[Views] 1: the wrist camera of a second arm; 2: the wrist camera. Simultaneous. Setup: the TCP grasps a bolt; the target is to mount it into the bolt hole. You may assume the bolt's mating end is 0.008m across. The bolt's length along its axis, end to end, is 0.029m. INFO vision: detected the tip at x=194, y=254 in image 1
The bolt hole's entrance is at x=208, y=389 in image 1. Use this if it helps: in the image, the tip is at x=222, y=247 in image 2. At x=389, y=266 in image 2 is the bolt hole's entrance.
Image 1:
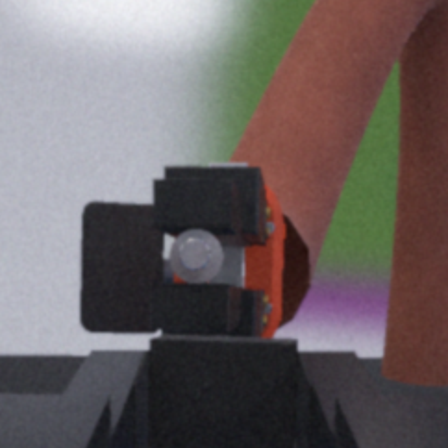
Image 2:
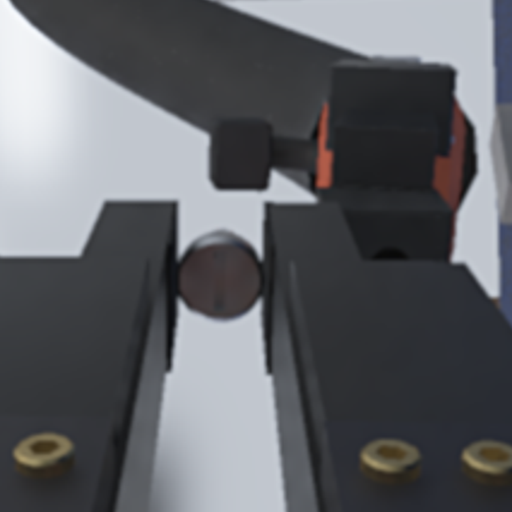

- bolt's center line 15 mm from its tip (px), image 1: x=195, y=255
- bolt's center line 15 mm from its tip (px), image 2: x=221, y=263
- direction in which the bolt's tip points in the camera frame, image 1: [0.01, 0.12, -0.99]
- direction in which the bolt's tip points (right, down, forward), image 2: [0.03, -0.19, 0.98]

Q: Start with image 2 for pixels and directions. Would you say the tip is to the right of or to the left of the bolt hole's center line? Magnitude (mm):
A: 32 mm left

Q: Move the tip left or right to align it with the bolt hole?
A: right
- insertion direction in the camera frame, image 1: [-0.12, 0.10, -0.99]
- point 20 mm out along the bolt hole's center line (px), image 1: x=217, y=380
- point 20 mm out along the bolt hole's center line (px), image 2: x=406, y=303
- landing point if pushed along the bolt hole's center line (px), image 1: x=192, y=253

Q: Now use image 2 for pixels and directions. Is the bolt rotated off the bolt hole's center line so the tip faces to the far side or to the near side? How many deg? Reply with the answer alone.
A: 7.2° to the far side
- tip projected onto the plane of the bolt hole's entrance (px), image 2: x=222, y=242

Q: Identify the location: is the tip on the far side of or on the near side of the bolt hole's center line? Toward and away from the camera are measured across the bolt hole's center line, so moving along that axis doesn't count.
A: near side

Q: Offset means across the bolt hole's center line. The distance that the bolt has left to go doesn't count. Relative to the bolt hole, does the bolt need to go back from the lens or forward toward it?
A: Back from the lens, 13 mm.

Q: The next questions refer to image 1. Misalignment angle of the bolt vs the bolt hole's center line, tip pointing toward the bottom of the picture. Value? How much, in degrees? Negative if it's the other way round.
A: 1.0
